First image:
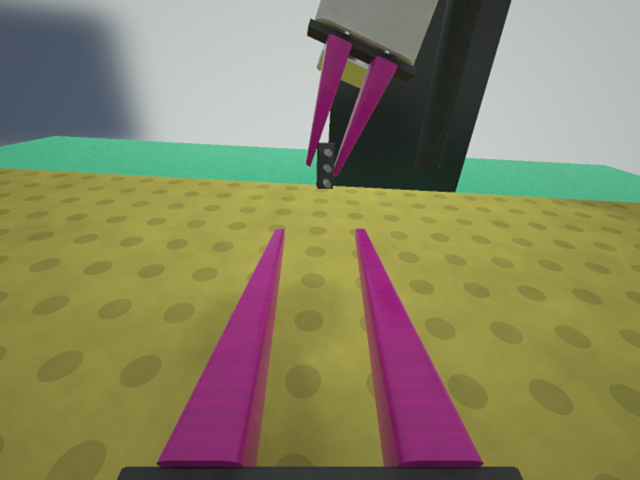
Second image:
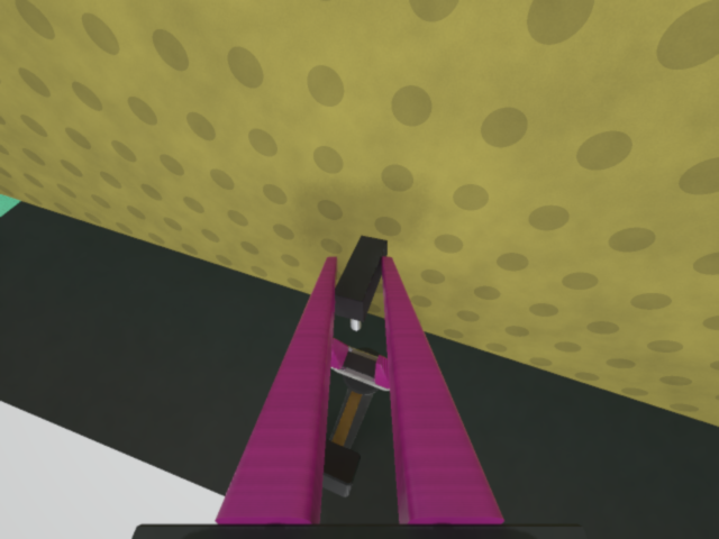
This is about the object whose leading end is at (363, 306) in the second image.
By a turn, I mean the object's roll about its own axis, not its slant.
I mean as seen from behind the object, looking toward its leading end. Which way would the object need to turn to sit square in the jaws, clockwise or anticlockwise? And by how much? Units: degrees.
Anticlockwise, 18.7 degrees
